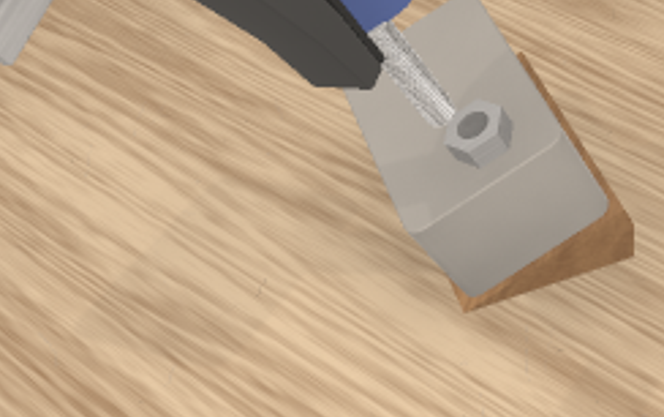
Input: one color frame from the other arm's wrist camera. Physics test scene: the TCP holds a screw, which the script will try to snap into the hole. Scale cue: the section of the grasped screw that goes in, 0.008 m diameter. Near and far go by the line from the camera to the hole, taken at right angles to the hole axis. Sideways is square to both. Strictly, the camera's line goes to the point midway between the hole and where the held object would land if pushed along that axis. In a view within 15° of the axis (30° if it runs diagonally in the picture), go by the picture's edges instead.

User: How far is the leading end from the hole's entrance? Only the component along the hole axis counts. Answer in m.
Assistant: 0.0116 m
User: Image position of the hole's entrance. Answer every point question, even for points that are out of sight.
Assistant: [472, 125]
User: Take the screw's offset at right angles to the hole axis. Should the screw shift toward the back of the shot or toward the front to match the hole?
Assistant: Toward the back
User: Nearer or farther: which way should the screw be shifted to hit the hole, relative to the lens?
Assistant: Farther
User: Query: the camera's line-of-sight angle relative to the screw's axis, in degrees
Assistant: 45°
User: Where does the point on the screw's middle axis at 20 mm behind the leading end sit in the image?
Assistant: [402, 63]
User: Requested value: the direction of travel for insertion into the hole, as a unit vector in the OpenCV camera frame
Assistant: [0.36, 0.54, 0.76]
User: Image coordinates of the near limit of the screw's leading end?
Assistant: [448, 123]
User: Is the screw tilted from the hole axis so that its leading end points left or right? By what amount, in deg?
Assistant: 0°
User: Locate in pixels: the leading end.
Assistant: [441, 114]
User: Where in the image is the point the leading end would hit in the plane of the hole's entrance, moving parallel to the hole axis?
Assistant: [463, 142]
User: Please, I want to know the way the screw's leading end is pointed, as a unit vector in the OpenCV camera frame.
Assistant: [0.32, 0.49, 0.81]
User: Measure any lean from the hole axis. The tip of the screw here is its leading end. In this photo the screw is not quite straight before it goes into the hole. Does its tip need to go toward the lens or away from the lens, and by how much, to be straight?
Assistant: Toward the lens, 5°
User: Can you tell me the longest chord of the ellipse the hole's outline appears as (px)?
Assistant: 35 px
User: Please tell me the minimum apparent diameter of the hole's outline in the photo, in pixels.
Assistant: 23 px
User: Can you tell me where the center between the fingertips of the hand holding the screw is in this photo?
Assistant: [373, 18]
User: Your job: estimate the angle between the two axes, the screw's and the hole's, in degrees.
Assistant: 5°
